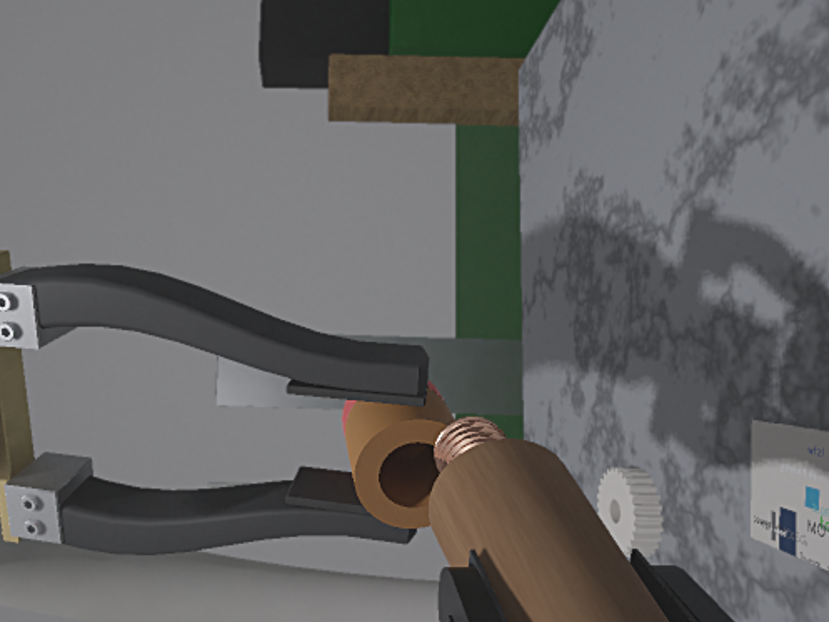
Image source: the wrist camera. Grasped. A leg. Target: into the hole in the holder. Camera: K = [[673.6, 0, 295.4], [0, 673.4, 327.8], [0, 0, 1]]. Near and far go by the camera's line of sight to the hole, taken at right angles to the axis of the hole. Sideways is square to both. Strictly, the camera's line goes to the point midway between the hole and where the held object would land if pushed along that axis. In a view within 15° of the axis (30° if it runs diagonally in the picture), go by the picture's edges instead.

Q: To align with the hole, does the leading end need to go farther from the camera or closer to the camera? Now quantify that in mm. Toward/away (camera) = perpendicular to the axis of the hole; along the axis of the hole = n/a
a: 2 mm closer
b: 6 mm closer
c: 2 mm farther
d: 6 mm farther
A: d
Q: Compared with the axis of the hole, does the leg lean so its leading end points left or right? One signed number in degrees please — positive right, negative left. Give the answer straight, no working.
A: 0.0
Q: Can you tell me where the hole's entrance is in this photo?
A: (415, 475)
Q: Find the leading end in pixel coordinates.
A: (469, 448)
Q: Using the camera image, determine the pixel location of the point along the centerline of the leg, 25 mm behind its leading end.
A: (506, 513)
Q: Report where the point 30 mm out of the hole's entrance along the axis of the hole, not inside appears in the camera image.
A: (445, 555)
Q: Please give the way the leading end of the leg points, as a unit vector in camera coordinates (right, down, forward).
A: [-0.02, -0.30, 0.95]
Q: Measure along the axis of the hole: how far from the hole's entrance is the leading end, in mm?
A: 8 mm
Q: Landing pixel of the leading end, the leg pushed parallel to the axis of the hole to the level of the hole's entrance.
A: (459, 431)
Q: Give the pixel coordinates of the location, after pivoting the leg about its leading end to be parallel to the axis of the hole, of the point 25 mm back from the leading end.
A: (506, 513)
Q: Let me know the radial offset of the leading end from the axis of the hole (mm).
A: 15
